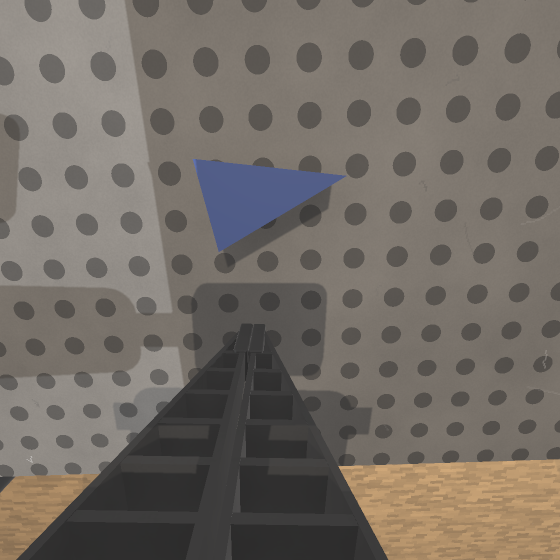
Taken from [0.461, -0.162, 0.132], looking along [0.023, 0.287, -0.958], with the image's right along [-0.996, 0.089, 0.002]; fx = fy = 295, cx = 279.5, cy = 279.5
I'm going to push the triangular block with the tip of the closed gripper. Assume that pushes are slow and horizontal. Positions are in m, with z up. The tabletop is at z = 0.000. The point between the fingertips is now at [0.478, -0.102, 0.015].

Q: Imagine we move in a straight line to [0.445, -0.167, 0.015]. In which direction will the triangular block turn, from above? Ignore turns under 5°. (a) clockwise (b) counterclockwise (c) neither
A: b

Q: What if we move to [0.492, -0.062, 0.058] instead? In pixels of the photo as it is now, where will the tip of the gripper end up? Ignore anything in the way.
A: [215, 506]

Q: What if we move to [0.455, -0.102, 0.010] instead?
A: [304, 327]

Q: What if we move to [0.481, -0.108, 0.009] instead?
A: [247, 318]

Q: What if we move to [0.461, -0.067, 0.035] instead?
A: [301, 435]

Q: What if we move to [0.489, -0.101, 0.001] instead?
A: [234, 327]

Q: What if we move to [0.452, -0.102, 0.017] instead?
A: [312, 334]
